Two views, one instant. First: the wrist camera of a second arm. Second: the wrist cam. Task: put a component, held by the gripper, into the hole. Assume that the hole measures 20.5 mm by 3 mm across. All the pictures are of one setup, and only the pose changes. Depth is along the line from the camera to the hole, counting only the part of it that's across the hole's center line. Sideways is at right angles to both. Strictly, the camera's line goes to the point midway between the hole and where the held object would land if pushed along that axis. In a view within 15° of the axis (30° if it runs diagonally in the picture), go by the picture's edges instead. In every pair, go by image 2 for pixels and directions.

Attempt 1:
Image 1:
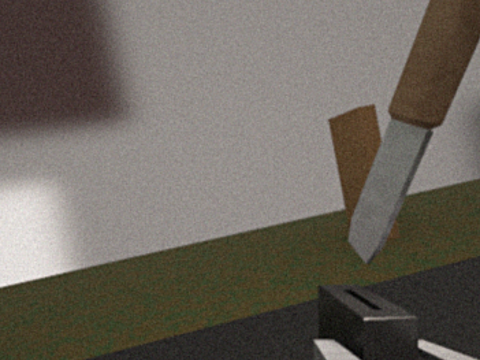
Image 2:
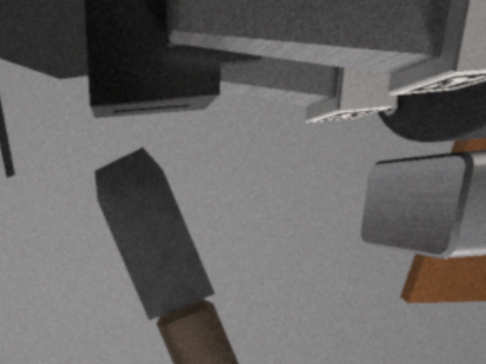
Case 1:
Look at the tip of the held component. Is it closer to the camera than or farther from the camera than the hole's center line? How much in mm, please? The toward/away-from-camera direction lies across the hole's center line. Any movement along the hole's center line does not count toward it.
Closer, 4 mm

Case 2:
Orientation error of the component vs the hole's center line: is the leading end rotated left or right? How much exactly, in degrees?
Left, 22 degrees

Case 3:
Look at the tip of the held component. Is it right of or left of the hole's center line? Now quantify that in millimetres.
Left, 9 mm

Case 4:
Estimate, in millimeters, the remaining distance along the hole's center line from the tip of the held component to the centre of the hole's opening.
13 mm

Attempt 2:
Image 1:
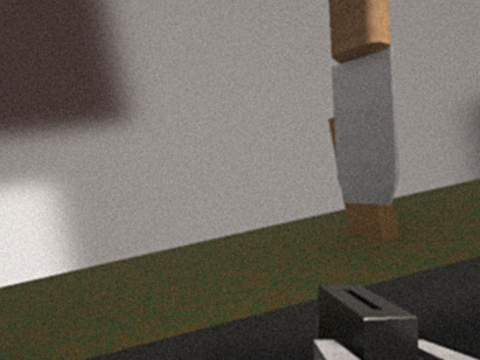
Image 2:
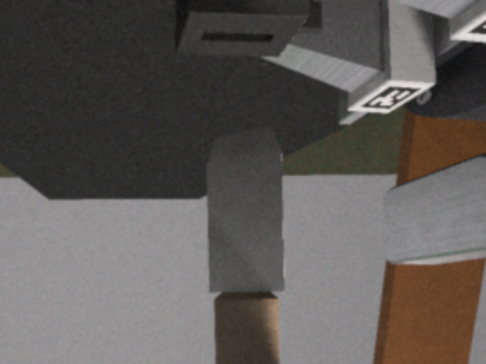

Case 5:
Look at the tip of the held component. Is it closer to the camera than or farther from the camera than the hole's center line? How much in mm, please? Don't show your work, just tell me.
Closer, 2 mm

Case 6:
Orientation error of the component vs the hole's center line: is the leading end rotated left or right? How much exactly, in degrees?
Left, 2 degrees

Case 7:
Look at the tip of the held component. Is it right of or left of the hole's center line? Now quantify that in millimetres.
Right, 2 mm

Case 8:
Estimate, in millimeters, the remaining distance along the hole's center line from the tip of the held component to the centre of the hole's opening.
30 mm

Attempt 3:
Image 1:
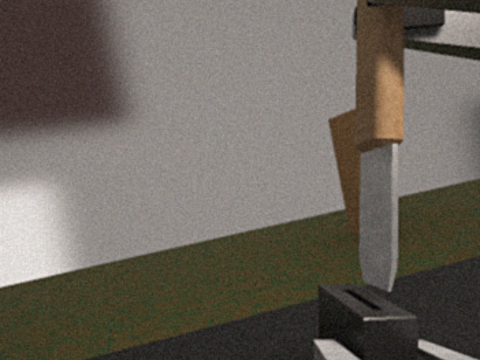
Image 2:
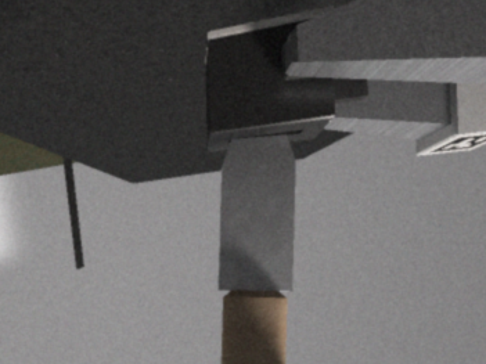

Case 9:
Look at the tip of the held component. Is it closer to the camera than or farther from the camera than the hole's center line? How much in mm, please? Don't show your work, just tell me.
Closer, 7 mm

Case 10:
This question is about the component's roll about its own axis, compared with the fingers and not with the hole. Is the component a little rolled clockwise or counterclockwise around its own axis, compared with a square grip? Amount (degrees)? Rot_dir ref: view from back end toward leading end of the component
Counterclockwise, 16 degrees

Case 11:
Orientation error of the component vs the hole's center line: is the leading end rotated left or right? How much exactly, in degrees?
Right, 2 degrees

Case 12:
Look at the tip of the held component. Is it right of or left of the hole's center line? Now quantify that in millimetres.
Left, 2 mm

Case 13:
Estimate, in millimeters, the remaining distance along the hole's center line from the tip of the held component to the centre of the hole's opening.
3 mm

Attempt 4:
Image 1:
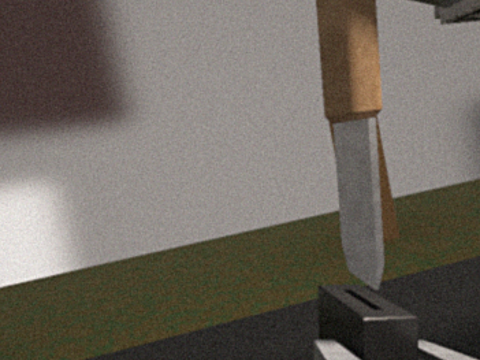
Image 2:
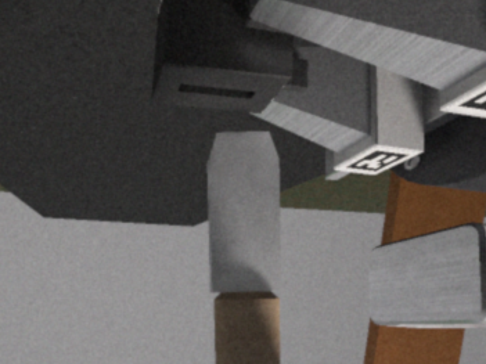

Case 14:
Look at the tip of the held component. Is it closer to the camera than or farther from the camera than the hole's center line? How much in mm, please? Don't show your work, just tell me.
Farther, 7 mm

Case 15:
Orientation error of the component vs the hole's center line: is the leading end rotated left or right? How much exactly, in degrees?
Left, 4 degrees

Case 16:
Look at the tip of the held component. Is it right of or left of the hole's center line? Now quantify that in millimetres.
Right, 7 mm

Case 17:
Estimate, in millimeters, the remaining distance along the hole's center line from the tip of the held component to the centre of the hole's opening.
8 mm

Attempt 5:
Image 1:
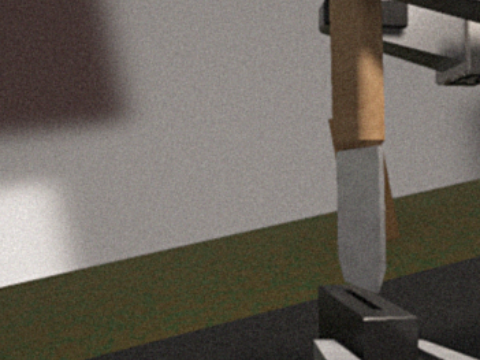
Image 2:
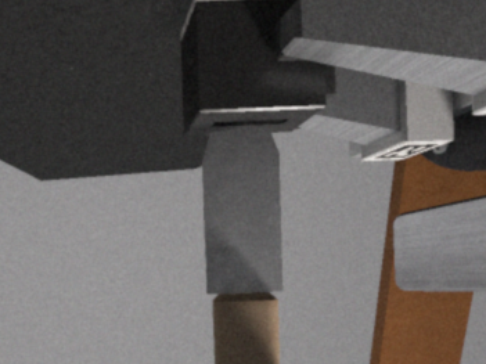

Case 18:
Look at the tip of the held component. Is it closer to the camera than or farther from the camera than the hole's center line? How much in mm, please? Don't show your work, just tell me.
Closer, 4 mm

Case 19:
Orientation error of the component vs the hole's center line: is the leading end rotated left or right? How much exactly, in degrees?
0 degrees

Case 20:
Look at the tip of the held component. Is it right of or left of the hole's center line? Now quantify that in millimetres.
Left, 3 mm

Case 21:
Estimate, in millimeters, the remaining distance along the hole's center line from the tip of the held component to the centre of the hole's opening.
2 mm
